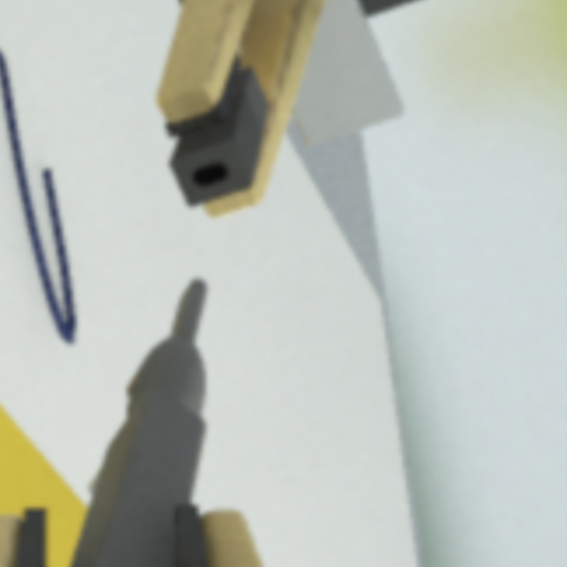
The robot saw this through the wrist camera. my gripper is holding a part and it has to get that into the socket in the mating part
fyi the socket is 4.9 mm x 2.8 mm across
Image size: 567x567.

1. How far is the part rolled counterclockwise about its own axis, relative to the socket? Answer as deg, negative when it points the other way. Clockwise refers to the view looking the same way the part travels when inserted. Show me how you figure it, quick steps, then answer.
Across its tip, its midline runs from x=188, y=285 to x=201, y=293
Matched to the socket, that would run from x=192, y=282 to x=198, y=295
So it's rolled about 37° counterclockwise
So: 37
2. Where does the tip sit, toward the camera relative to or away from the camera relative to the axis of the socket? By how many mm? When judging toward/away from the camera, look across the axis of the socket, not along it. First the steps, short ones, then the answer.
Tip at x=195, y=289, socket at x=210, y=174
Gap along the axis ≈ 10.6 mm
Pushed straight in, it lands at x=206, y=246
Its miss has a component of 70.4 px away from the camera
Scale that way ≈ 7.09 px/mm
Offset = 70.4 / 7.09 = 9.9 mm
So: 9.9 mm away
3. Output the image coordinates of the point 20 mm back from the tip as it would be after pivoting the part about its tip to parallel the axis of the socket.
x=170, y=385
